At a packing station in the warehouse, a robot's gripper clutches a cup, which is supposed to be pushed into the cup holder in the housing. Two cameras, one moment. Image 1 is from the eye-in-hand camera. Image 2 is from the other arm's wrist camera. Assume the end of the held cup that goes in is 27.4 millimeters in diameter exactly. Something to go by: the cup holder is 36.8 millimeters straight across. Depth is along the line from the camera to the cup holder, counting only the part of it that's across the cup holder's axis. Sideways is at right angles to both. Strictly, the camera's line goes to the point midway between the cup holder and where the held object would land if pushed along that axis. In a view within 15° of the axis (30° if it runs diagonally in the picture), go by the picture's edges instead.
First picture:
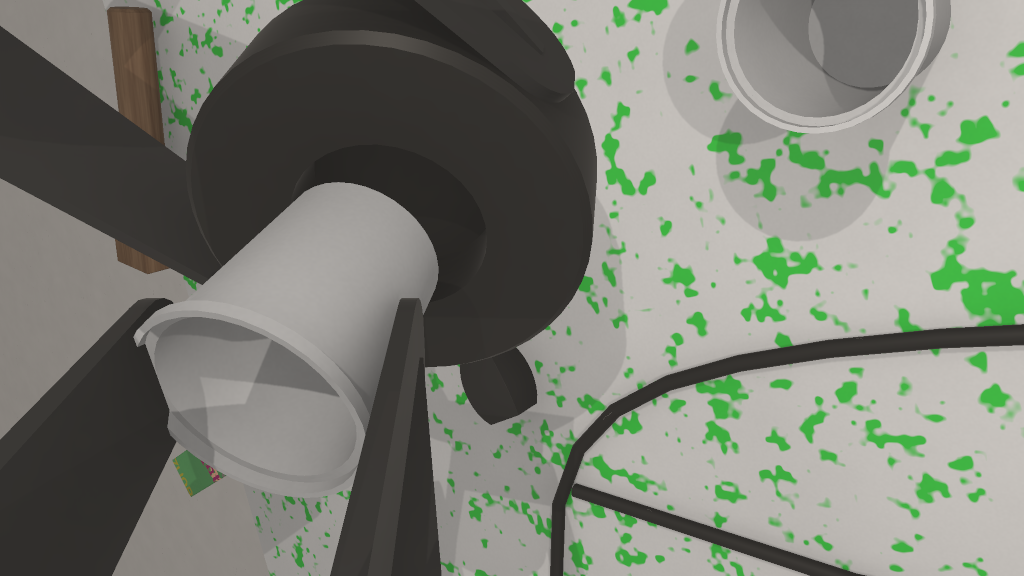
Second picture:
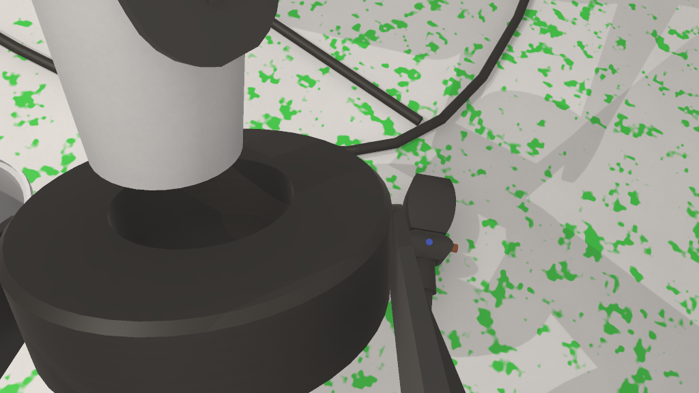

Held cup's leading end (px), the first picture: [361, 253]
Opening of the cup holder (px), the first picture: [388, 230]
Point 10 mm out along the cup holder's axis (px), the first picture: [375, 265]
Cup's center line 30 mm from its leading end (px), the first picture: [273, 375]
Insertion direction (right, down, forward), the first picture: [0.12, -0.65, 0.75]
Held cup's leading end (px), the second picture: [167, 145]
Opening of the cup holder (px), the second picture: [203, 197]
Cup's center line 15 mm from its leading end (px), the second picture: [156, 70]
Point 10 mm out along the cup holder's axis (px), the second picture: [195, 152]
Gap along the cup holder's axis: 13.7 mm
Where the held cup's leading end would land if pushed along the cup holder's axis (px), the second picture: [180, 208]
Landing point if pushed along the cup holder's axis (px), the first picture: [381, 205]
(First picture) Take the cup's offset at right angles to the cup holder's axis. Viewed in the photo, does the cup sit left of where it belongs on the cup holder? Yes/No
Yes
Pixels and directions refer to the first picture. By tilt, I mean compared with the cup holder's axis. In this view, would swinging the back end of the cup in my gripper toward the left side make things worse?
Yes
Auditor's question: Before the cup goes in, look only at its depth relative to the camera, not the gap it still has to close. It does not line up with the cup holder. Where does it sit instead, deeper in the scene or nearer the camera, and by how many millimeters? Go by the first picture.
Nearer the camera, 4.9 mm
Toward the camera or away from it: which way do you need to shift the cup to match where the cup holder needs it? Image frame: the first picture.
Away
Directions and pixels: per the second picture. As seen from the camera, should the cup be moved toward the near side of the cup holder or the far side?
far
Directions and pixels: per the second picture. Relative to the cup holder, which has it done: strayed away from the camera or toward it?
toward
